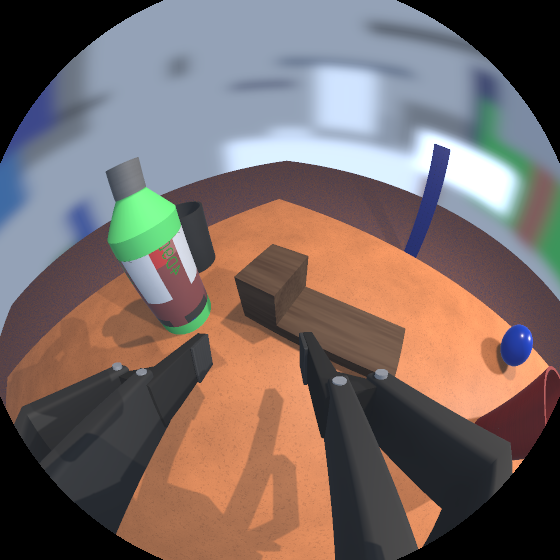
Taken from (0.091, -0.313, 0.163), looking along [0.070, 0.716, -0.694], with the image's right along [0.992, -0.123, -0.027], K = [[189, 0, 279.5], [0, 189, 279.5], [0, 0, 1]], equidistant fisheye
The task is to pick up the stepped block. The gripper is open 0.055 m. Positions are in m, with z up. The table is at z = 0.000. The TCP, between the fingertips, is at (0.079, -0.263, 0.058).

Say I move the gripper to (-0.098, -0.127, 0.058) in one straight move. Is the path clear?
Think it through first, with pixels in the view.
Path of the gripper's tip: (253, 350) to (125, 256)
Height above the table: 0.058 m to 0.058 m
After 0.067 m, a finger hits the bottle at (149, 293).
Answer: No.

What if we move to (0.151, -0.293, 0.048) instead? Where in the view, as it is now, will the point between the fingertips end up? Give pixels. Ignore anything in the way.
(374, 378)

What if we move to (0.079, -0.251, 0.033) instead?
(257, 350)

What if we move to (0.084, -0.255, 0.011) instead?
(267, 364)
